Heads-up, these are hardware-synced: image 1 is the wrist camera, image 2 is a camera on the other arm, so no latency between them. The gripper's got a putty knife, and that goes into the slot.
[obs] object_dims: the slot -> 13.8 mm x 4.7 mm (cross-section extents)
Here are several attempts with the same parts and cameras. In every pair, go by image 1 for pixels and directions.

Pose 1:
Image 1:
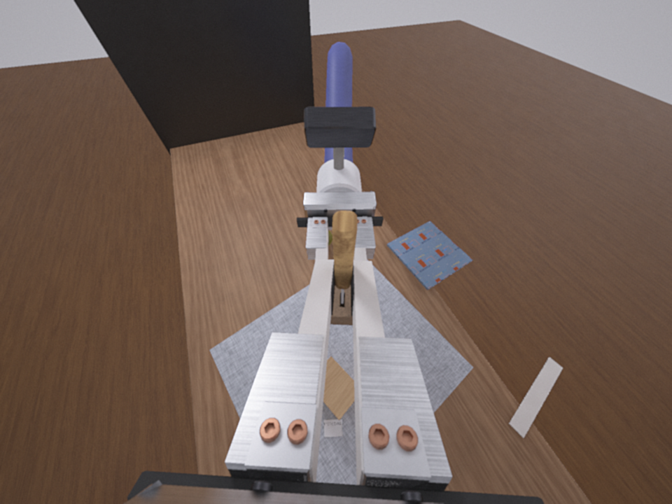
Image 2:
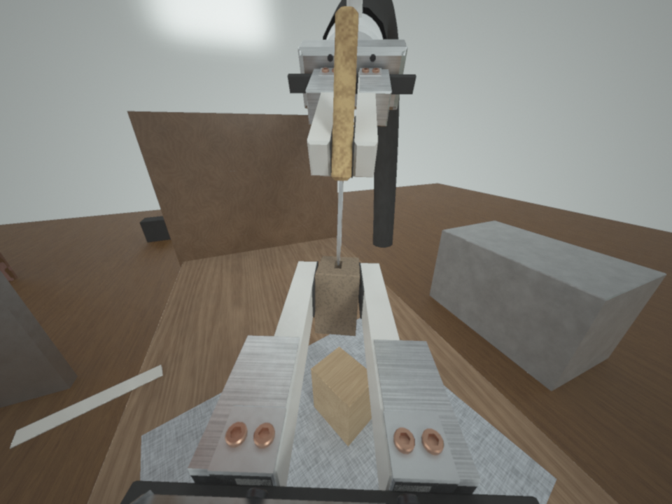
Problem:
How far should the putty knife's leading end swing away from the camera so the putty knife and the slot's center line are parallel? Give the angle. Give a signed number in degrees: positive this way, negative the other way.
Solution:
0

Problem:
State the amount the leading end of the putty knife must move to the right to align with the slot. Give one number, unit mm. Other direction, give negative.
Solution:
0.0

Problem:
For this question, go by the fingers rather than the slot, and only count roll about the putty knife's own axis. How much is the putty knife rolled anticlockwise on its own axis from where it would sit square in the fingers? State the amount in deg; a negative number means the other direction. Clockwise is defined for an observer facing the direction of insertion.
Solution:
0

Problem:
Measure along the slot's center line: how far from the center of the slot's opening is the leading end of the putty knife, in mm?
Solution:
0.2 mm

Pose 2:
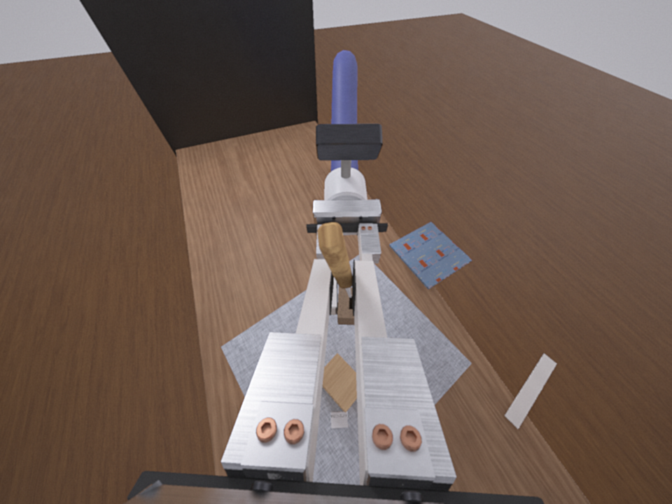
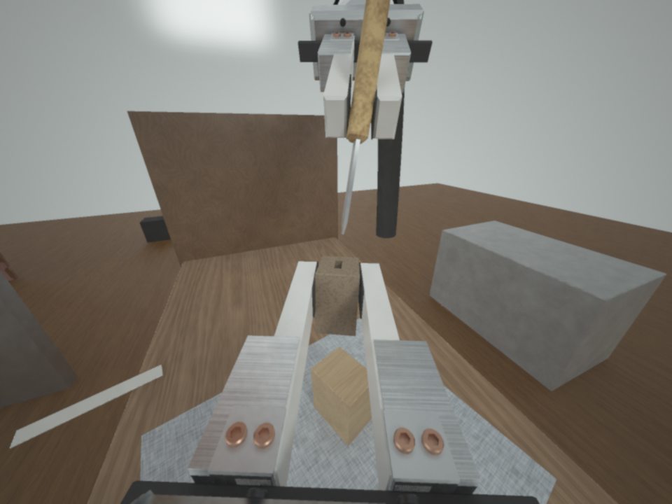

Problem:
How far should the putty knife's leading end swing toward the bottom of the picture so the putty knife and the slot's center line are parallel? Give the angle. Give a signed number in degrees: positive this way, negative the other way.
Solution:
5

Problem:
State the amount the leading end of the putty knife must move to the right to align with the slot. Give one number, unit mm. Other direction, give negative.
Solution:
1.9

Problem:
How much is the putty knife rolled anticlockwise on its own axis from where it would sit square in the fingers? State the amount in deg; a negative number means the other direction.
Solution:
9

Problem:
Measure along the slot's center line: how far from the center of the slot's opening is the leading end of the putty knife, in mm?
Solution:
21.7 mm

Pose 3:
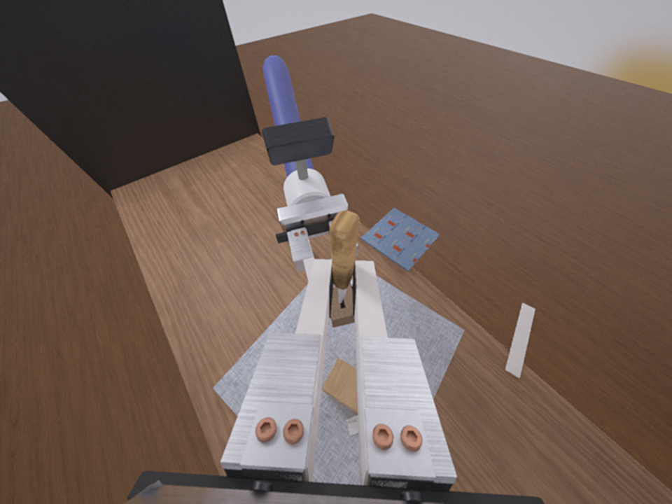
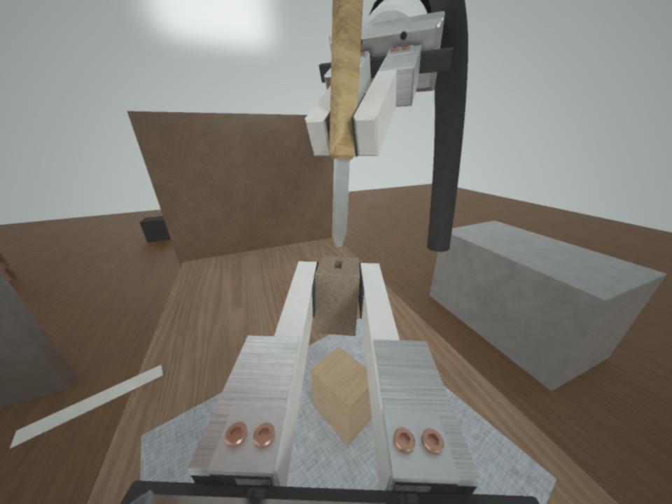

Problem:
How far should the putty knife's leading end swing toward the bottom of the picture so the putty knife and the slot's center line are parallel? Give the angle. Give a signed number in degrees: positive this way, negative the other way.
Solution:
0

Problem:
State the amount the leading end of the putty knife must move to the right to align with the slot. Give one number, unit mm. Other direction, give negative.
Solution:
-0.4

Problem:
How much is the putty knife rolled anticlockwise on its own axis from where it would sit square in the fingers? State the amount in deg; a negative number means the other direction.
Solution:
-25

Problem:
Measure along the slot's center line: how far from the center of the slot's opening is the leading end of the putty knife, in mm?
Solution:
11.8 mm

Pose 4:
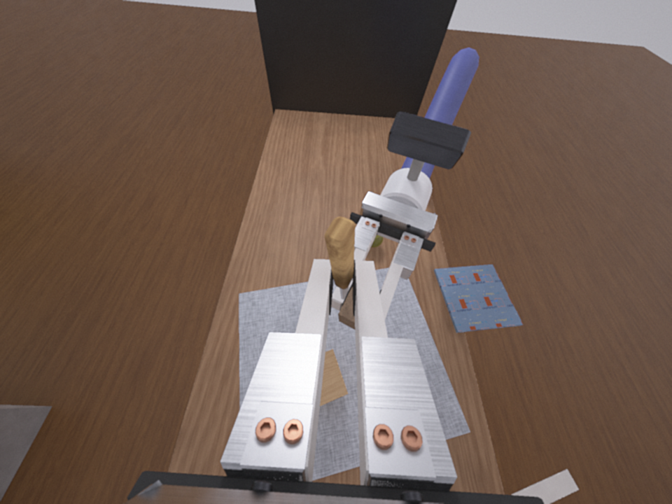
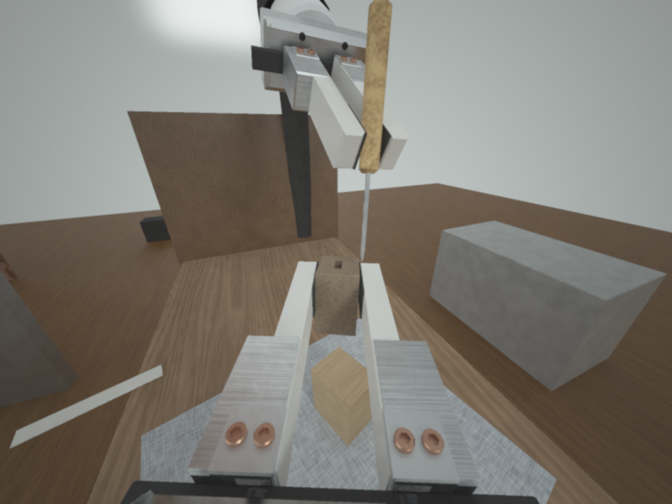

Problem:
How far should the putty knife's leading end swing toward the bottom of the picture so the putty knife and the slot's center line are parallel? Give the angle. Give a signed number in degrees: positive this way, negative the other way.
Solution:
2

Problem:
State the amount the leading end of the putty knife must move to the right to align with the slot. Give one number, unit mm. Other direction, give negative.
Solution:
12.6

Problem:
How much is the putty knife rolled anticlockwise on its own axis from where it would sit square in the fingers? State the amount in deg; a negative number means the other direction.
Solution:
-25

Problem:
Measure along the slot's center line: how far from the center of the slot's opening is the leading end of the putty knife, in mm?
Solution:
4.7 mm

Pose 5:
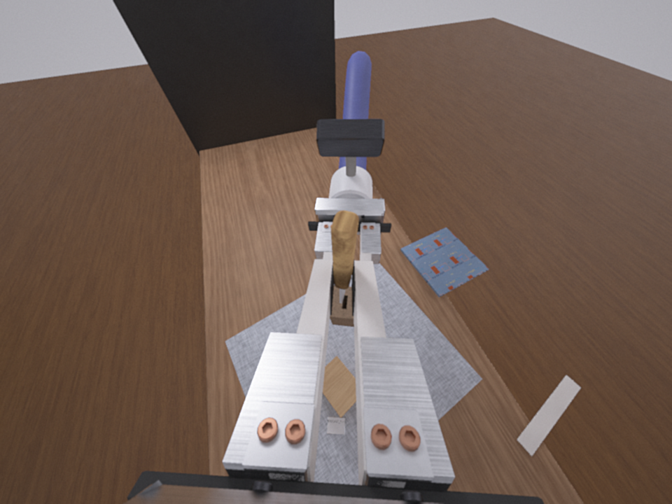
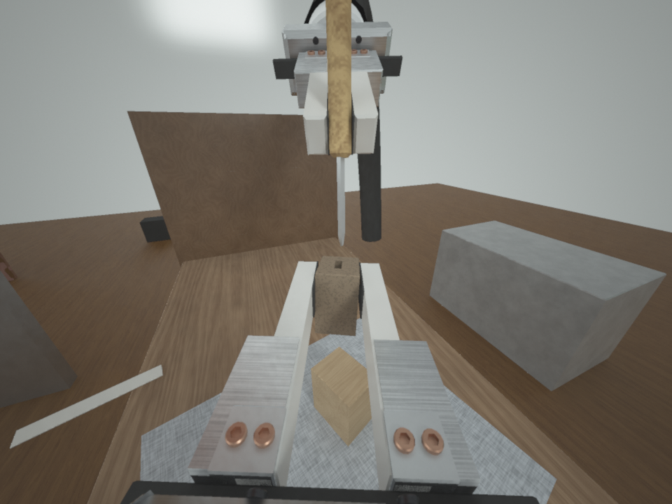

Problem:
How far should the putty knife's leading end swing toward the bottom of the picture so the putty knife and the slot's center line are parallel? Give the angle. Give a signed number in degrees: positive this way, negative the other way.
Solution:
0

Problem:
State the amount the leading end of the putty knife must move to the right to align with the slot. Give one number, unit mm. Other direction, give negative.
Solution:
2.0

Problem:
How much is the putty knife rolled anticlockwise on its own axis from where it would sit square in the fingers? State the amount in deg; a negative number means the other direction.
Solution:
-14

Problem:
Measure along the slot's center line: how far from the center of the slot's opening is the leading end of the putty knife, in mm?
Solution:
12.8 mm
